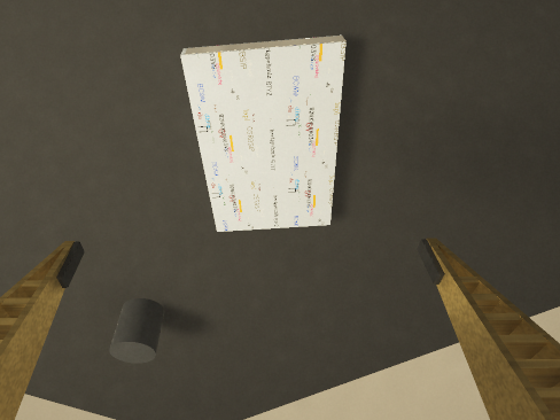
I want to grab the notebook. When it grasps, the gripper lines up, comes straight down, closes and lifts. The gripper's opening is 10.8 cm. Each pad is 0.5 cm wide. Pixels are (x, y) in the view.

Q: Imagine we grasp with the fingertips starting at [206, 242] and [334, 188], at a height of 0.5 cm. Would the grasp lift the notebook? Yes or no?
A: No
